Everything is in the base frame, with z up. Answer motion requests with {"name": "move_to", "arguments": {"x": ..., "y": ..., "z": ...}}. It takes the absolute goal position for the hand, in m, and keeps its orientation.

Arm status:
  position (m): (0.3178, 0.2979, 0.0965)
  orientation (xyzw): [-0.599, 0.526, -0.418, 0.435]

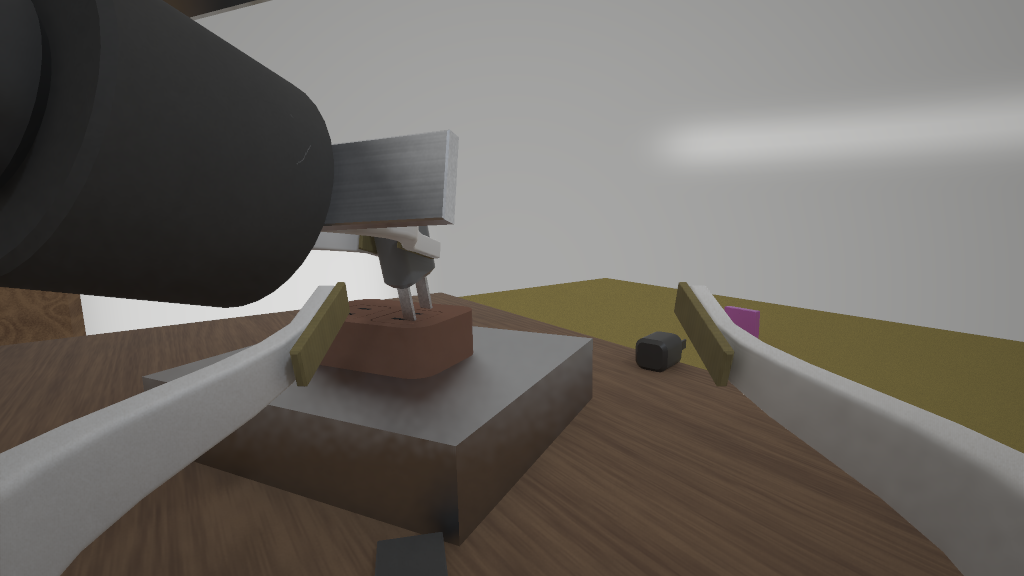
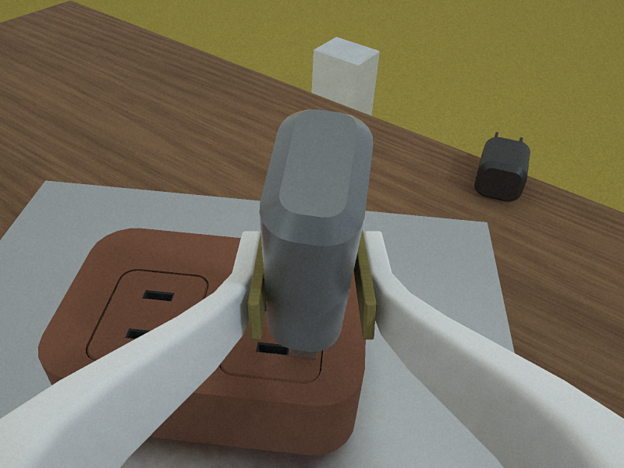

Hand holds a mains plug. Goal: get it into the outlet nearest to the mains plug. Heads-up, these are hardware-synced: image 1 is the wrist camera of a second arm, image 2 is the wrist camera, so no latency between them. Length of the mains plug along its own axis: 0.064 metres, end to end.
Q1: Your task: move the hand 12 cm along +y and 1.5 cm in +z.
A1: {"name": "move_to", "arguments": {"x": 0.3178, "y": 0.4179, "z": 0.1115}}
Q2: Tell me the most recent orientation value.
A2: [-0.599, 0.526, -0.418, 0.435]
